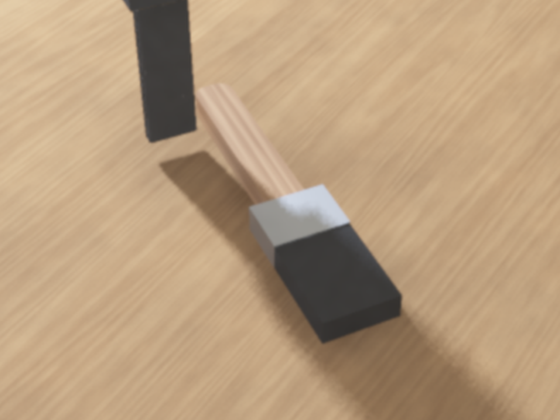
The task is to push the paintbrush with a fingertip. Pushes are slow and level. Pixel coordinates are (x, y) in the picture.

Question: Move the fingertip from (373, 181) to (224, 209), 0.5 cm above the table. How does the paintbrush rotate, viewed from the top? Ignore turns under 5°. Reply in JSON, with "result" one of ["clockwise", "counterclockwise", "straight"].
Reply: {"result": "counterclockwise"}

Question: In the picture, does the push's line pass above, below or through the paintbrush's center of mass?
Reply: Above it

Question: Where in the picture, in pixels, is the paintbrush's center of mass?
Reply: (287, 209)
